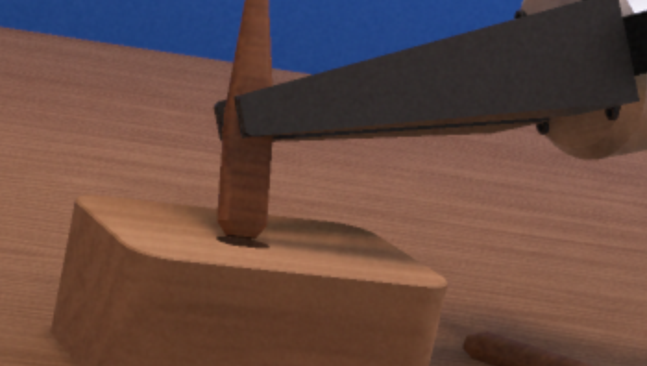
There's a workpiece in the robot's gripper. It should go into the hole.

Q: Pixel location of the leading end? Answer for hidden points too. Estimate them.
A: [240, 237]

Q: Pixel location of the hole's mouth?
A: [242, 242]

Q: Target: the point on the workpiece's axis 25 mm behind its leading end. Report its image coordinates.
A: [246, 152]

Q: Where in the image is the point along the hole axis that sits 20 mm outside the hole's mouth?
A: [256, 176]

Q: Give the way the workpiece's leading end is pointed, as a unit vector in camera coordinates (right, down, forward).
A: [-0.09, 0.98, -0.15]

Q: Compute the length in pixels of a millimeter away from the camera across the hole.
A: 0.8

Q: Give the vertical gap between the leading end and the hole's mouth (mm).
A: 1

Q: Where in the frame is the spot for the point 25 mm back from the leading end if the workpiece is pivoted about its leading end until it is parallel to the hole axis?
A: [258, 153]

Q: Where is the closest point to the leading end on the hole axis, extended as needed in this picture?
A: [243, 239]

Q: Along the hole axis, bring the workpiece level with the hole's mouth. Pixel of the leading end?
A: [240, 240]

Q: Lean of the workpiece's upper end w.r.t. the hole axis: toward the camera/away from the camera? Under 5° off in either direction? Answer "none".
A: away

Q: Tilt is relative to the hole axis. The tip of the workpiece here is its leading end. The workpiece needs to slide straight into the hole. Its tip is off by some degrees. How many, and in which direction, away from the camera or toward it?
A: 20.0 degrees, toward the camera.

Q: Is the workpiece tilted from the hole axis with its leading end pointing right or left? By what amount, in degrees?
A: 7.8° right

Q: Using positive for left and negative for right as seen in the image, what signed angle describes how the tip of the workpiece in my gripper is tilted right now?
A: -7.8°

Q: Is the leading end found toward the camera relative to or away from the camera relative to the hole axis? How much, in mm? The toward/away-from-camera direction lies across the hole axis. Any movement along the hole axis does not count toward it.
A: Unclear from this view: probably between 1 mm toward and 10 mm away. A closer look or another angle would help.

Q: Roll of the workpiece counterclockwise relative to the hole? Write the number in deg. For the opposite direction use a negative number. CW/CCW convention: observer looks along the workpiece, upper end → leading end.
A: -1.1
